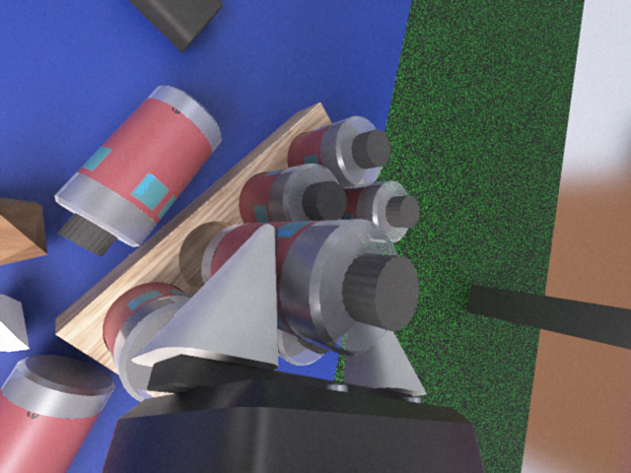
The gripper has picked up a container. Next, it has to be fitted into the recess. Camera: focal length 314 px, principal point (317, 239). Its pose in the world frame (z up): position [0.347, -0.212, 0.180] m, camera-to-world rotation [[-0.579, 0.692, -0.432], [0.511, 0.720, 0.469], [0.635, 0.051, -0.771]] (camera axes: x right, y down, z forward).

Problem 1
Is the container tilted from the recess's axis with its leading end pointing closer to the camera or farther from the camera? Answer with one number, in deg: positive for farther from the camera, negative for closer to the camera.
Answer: -1.2
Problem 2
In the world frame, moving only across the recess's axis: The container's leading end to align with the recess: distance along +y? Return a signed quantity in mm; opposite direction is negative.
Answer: 2
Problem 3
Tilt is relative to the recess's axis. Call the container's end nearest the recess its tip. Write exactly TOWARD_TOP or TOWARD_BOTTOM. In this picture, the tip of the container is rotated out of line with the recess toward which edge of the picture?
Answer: TOWARD_BOTTOM
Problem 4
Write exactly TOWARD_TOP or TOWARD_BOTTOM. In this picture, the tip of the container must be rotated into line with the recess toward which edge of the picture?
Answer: TOWARD_TOP
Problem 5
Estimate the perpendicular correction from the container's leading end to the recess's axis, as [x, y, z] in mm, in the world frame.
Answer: [-2.2, 1.6, 0.0]
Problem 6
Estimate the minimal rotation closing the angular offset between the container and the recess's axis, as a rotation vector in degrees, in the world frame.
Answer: [0, 3, 0]
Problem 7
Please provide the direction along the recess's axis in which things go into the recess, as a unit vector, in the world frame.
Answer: [0.00, 0.00, -1.00]
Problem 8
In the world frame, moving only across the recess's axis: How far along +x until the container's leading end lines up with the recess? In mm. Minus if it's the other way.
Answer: -2
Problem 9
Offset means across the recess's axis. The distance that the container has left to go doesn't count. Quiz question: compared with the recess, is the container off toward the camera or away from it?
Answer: Toward it
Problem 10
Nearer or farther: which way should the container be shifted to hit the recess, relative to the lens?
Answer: Farther
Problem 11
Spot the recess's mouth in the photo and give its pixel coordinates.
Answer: (217, 257)
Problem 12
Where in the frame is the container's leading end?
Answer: (242, 266)
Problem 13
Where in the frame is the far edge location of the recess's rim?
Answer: (248, 265)
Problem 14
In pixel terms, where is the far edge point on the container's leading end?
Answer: (273, 273)
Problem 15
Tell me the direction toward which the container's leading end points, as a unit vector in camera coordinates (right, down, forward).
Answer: [-0.66, -0.02, 0.75]
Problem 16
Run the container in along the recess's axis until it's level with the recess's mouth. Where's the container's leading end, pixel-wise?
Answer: (212, 258)
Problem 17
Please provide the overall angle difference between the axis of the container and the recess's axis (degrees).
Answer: 2.6
